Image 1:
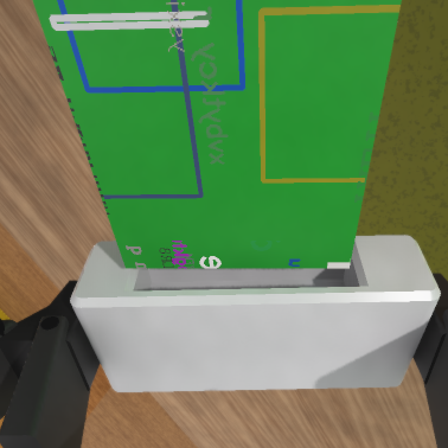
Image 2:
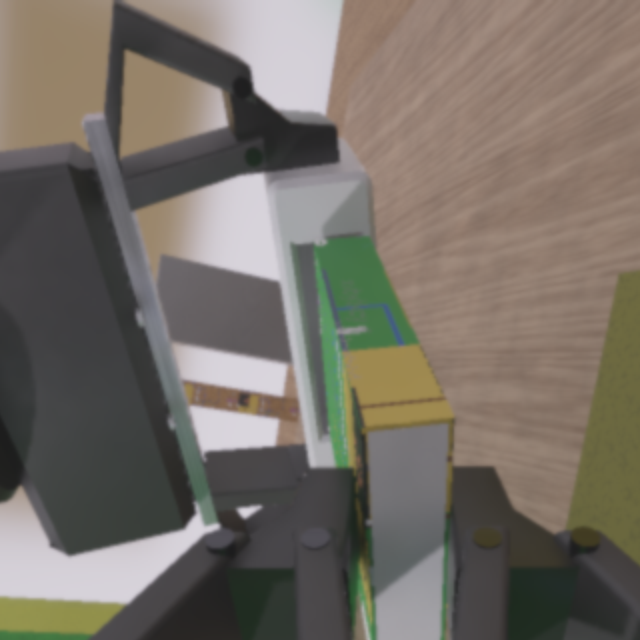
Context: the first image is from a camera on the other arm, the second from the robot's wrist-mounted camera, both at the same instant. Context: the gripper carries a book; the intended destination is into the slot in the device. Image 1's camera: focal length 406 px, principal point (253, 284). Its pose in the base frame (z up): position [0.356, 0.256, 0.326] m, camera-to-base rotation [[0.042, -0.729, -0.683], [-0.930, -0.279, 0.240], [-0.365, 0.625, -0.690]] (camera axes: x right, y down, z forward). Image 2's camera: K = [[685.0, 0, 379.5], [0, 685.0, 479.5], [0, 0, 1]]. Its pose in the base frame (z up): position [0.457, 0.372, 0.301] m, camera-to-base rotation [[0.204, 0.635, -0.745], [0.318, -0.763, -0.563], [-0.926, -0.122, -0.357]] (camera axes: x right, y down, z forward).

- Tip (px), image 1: (237, 250)
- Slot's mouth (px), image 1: (246, 264)
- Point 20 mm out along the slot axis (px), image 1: (243, 202)
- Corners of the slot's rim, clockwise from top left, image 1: (142, 248), (350, 243), (360, 281), (131, 286)
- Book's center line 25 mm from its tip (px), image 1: (232, 169)
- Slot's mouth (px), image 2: (338, 347)
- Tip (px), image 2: (347, 343)
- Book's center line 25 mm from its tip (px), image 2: (359, 385)
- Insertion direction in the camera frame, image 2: [-0.17, -0.59, 0.79]
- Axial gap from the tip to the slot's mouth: 2.9 mm
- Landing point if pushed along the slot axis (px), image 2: (346, 339)
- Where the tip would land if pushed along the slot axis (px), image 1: (238, 258)

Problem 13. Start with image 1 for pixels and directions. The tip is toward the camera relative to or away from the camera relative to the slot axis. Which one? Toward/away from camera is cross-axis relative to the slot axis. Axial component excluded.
Away

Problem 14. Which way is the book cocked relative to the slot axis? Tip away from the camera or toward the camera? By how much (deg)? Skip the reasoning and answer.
1° away

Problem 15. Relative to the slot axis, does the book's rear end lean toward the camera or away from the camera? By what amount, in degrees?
1° toward

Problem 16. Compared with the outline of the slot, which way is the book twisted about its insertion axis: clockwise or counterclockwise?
It's twisted clockwise.

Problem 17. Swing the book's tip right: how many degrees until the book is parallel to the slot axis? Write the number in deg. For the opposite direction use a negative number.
-1
